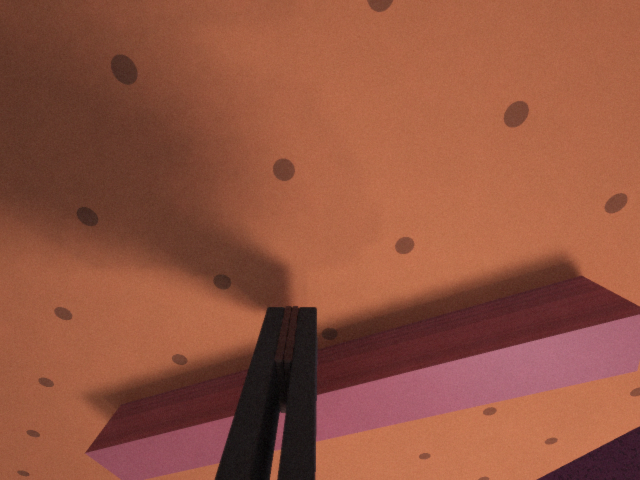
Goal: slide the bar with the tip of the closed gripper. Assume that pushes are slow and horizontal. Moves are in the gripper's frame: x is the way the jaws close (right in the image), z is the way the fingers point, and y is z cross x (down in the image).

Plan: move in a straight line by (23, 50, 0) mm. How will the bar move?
It slides, and turns clockwise by about 20° (seen from above).

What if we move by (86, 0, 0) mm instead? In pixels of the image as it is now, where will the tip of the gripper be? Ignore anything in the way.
(531, 329)

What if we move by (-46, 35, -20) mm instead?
(159, 452)
